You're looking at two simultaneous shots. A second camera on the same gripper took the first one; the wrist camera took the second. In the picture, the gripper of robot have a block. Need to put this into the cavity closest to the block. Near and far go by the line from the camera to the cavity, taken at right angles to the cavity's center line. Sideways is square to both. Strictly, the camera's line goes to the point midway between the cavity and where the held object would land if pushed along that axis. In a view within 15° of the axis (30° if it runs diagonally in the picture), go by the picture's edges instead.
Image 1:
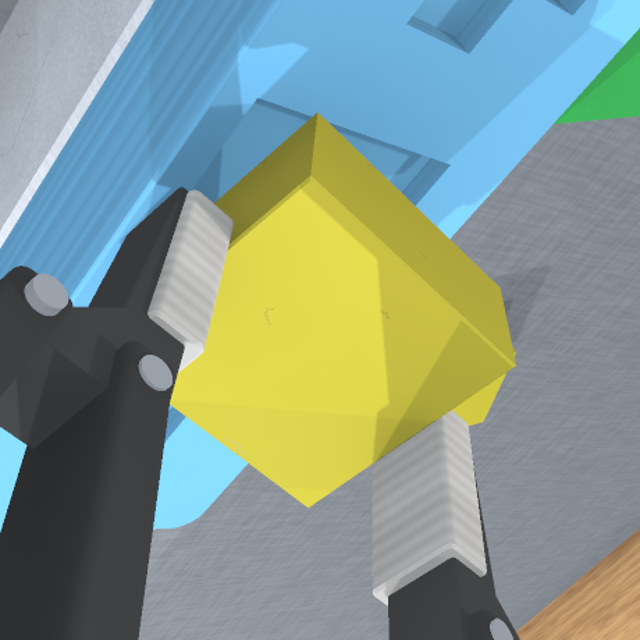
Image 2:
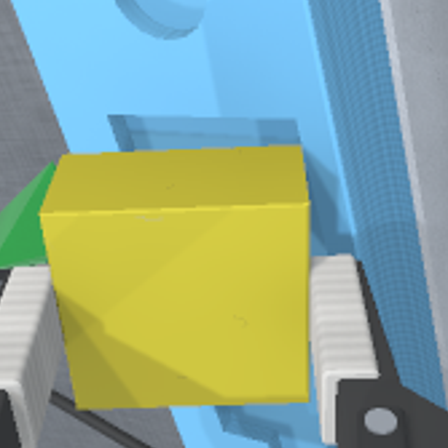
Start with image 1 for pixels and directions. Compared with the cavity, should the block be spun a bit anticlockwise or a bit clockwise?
anticlockwise
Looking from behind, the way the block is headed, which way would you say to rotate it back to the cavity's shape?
Counterclockwise.
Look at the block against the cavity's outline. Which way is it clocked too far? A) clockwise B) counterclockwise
A
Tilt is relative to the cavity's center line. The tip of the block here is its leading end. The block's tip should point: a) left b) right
a
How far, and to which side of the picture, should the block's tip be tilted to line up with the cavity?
17° to the left
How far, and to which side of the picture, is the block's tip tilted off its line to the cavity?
17° to the right
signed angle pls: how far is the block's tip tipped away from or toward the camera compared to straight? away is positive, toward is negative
+25°
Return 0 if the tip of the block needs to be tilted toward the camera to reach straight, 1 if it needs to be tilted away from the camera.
0
